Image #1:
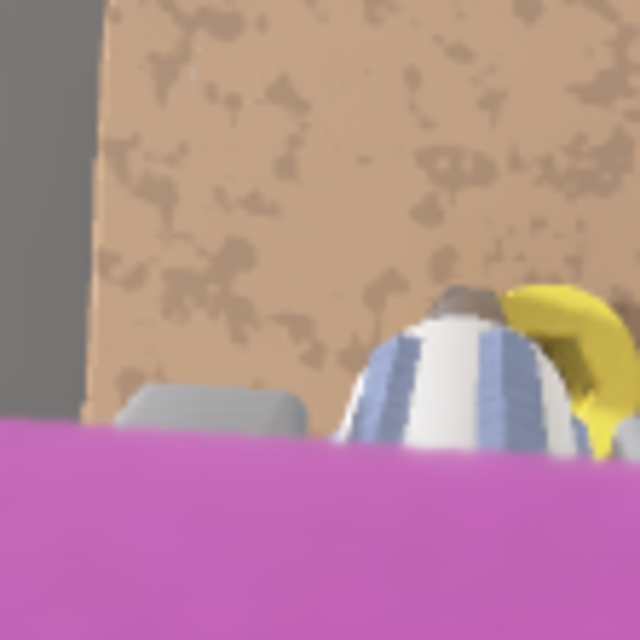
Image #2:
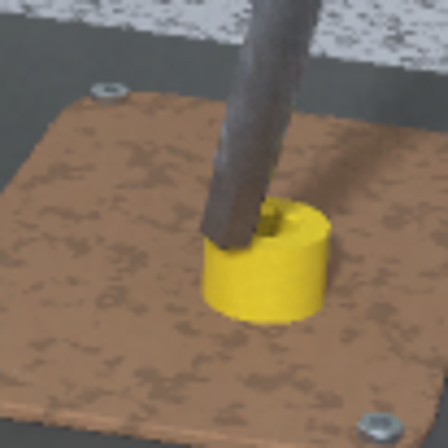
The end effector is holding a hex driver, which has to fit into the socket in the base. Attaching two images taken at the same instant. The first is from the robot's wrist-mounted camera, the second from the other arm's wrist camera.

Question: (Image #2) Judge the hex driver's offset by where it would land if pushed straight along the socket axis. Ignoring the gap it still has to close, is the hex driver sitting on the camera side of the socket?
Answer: Yes
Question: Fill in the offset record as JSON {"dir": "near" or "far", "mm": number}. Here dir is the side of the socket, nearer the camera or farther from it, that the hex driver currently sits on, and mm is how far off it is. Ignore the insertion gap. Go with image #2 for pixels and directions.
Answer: {"dir": "near", "mm": 6}
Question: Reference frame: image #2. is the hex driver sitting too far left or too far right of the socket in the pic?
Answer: too far left
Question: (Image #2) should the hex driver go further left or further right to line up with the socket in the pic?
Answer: further right
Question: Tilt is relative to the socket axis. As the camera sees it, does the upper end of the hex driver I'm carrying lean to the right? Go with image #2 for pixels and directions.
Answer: Yes
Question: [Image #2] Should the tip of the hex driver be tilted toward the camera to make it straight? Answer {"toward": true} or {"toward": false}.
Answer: {"toward": true}
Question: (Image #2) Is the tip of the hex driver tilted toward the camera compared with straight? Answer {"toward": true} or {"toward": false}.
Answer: {"toward": false}
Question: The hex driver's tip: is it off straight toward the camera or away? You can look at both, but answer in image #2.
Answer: Away, by 14°.
